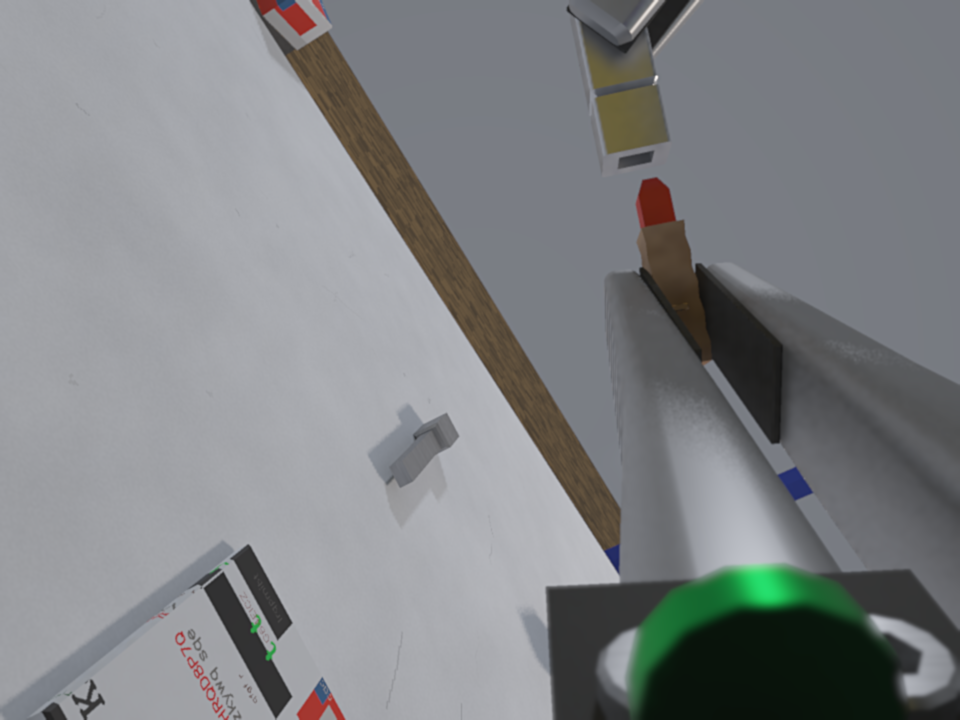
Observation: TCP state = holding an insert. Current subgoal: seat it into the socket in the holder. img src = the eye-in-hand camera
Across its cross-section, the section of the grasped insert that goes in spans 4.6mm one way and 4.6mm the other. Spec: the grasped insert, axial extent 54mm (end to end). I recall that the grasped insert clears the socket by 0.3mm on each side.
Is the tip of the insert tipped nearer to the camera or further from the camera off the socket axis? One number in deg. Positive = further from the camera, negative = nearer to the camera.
0

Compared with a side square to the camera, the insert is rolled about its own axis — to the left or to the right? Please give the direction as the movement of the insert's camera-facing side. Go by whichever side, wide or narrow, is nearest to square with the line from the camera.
right
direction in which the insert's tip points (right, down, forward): [-0.18, -0.98, 0.13]
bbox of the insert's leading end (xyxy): [640, 176, 656, 184]
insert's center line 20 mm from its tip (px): (676, 310)
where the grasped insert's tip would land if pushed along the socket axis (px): (643, 156)
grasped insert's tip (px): (648, 180)

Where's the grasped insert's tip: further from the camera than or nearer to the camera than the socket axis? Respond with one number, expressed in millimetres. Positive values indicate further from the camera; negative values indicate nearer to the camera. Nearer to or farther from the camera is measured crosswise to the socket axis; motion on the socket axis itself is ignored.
-1
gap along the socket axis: 4 mm
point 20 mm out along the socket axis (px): (662, 288)
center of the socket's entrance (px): (635, 160)
